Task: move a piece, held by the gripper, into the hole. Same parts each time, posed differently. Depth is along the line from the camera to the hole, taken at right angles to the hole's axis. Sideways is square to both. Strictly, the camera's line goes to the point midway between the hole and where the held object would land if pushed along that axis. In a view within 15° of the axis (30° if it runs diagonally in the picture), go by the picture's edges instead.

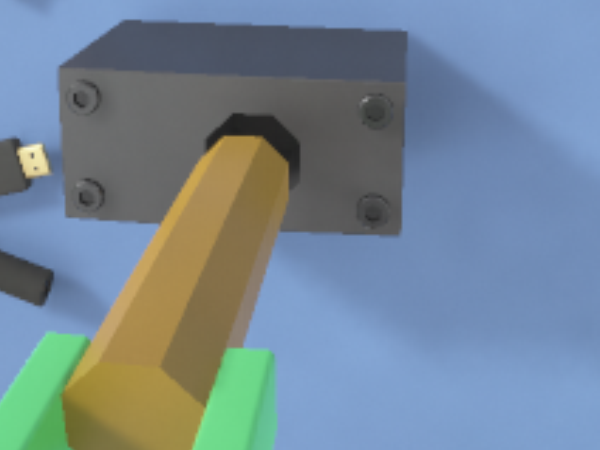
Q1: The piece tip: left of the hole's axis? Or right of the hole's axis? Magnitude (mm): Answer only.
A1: 0 mm

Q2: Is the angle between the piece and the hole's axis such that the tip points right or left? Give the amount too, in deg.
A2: 0°

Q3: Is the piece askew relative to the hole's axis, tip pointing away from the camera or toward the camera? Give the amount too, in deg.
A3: 0°

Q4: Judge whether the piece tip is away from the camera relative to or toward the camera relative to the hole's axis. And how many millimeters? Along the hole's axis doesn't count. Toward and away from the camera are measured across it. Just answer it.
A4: 0 mm

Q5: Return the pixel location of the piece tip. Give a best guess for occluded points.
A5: (244, 178)

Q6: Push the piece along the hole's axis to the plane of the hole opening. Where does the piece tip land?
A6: (252, 160)

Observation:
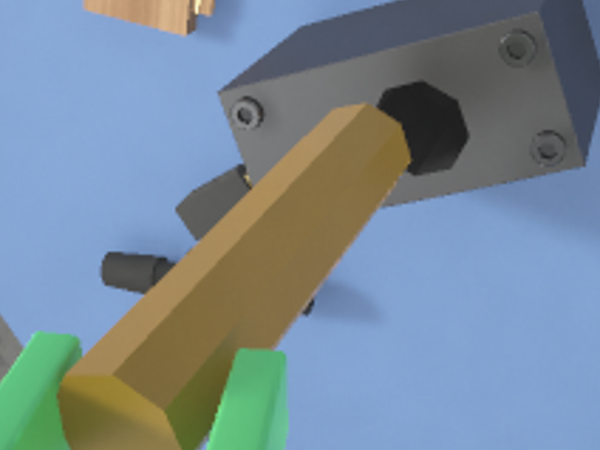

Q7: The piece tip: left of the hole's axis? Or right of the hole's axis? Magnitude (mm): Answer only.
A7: Left, 5 mm

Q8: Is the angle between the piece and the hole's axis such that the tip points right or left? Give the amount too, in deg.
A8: Right, 2°

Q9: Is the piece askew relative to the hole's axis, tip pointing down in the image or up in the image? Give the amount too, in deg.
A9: Up, 1°

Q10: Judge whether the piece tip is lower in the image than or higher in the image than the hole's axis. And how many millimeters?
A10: Higher, 3 mm

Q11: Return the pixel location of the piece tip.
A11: (363, 148)

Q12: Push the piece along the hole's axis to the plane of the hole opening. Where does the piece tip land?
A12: (390, 113)

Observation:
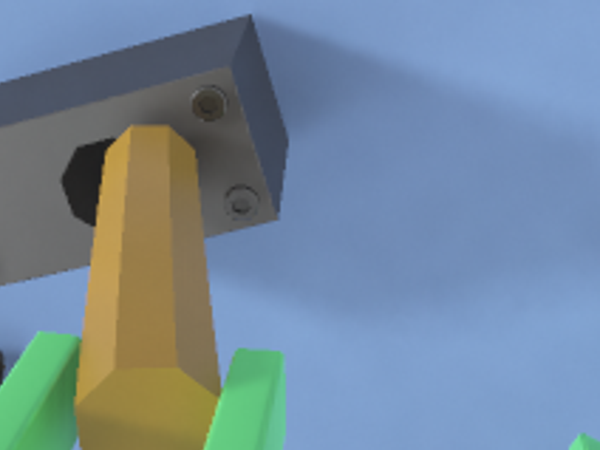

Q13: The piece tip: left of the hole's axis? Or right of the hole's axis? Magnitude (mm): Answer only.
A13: Right, 5 mm

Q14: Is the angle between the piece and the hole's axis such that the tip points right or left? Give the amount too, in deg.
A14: Left, 8°

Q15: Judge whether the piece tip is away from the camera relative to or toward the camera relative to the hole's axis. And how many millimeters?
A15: Toward, 9 mm

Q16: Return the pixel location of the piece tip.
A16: (151, 168)

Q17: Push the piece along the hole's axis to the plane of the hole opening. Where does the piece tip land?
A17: (155, 160)

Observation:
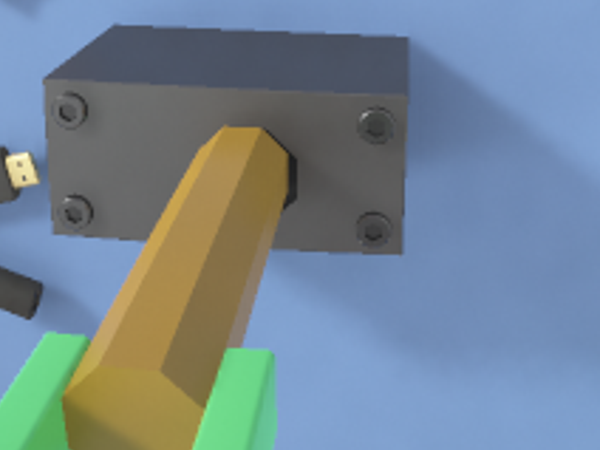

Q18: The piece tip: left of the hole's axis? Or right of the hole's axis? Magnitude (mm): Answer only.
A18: Left, 1 mm

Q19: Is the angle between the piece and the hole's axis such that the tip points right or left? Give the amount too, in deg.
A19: 0°

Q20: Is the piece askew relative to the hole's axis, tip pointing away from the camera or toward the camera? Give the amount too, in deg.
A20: Toward, 1°

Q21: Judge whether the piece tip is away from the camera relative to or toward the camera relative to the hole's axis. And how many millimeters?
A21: Toward, 1 mm

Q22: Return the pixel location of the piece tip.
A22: (243, 169)

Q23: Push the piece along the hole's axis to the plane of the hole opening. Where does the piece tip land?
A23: (244, 168)

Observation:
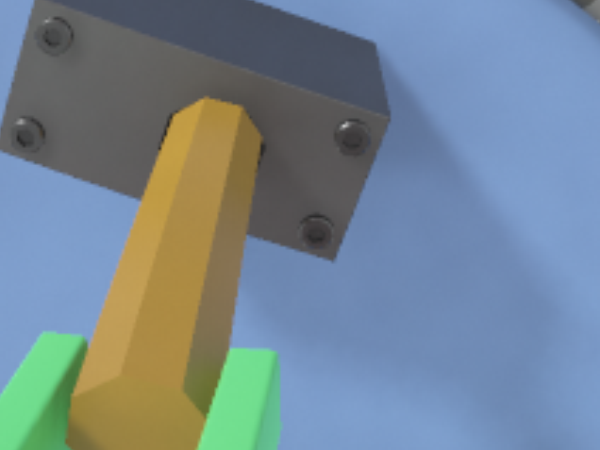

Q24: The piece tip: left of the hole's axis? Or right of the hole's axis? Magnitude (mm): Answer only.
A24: 0 mm

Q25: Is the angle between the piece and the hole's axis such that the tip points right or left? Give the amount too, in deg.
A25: Right, 1°

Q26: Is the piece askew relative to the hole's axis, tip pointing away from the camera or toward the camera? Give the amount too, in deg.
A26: Toward, 2°

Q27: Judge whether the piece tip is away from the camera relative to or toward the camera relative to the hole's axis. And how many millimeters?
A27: Toward, 2 mm

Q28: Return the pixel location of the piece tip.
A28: (214, 142)

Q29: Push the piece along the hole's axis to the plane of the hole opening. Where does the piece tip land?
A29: (214, 140)

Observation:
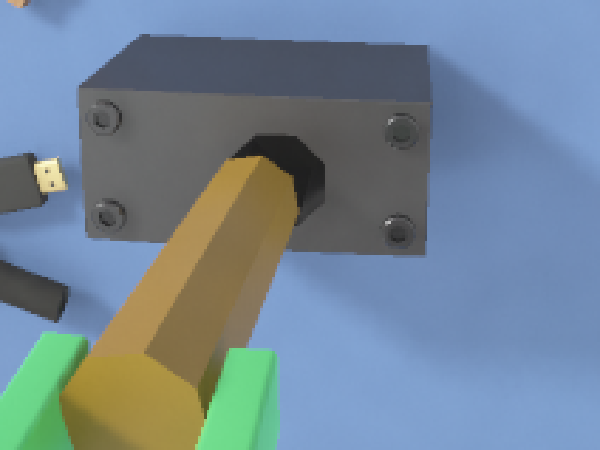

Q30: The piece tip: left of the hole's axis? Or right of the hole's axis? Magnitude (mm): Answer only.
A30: Left, 3 mm

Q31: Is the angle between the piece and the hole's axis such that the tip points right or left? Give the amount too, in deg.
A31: Right, 2°

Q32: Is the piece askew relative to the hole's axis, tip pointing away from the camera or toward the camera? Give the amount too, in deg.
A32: Away, 3°

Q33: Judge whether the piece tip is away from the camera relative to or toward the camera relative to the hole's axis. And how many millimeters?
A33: Away, 2 mm

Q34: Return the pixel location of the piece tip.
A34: (252, 200)

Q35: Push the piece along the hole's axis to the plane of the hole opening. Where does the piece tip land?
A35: (258, 186)

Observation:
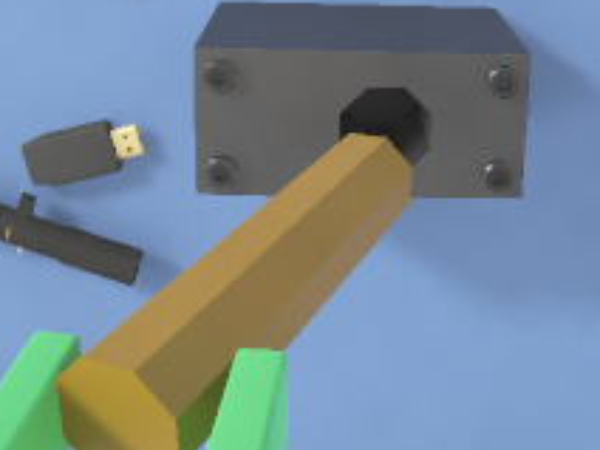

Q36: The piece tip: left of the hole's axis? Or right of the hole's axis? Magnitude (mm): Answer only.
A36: Left, 4 mm

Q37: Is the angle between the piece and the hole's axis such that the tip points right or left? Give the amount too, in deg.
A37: Right, 21°

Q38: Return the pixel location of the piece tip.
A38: (367, 178)

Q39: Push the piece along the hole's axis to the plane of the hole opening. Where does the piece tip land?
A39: (363, 132)
